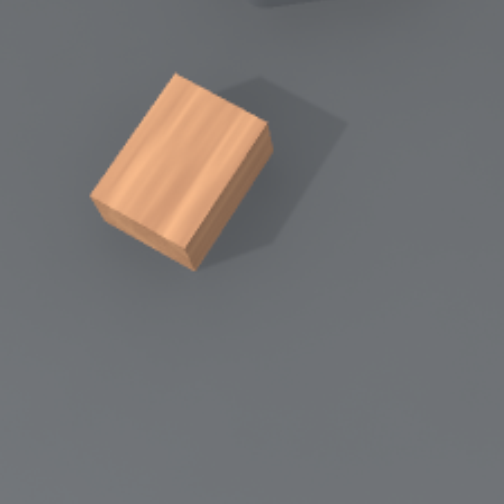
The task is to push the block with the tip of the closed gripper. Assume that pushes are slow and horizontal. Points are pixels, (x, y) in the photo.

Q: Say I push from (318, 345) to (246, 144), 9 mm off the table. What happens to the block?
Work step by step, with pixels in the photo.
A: In the photo, it goes mostly up.
The center of mass is at (185, 172).
The push's line passes right of the center of mass.
Pushing up, right of the center of mass, turns it counterclockwise.
Answer: It slides, and turns counterclockwise by about 30° (seen from above).
